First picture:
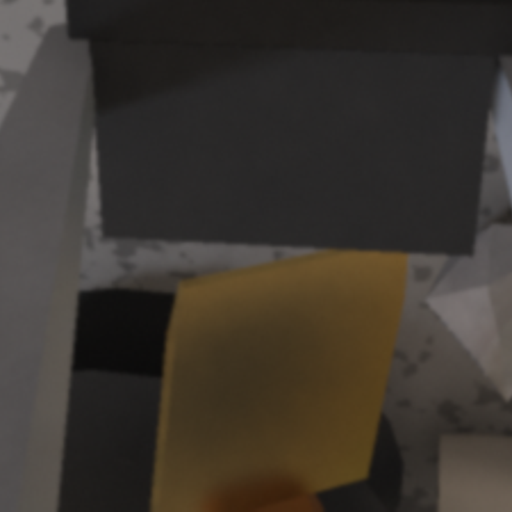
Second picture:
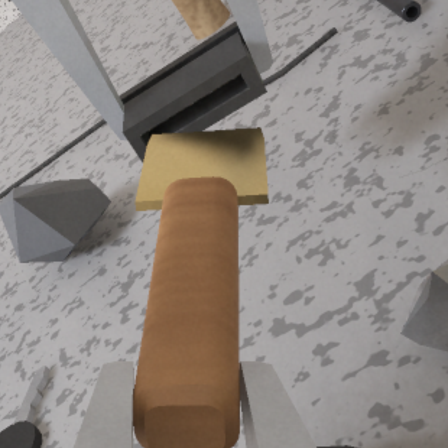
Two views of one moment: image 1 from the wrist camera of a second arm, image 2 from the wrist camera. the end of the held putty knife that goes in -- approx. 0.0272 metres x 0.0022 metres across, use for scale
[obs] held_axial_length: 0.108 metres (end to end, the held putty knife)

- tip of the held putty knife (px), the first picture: x=297, y=259
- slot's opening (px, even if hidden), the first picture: x=287, y=210
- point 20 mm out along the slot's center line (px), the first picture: x=284, y=357
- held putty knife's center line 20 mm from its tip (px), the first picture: x=277, y=395
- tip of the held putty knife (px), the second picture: x=206, y=133
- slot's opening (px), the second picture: x=193, y=112
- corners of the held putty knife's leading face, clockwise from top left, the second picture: x=152, y=134, x=260, y=127, x=260, y=131, x=152, y=138
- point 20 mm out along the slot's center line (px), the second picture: x=197, y=140
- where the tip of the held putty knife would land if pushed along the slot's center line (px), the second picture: x=204, y=120
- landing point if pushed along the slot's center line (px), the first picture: x=299, y=190
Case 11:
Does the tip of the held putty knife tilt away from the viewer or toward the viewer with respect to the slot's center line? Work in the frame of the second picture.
toward
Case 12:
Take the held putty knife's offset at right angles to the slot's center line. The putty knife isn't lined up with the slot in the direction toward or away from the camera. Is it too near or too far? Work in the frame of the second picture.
Too far
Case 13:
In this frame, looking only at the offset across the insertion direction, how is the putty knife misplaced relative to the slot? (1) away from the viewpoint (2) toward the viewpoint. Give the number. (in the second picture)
1
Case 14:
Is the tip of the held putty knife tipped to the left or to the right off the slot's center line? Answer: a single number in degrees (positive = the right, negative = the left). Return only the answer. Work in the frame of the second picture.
5
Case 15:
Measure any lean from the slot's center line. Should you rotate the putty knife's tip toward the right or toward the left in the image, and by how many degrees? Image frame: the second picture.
Toward the left, 5°
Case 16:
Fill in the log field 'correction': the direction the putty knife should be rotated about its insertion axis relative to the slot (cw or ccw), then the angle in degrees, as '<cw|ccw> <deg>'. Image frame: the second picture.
ccw 27
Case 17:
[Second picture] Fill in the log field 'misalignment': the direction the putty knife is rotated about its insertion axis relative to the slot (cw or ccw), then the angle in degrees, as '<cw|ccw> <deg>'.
cw 27
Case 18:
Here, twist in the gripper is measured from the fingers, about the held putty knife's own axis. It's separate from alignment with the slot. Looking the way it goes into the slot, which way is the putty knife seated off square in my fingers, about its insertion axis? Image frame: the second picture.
Counterclockwise
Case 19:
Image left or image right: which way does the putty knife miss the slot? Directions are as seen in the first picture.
Image right
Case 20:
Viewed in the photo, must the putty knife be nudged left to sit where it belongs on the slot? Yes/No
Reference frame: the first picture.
Yes
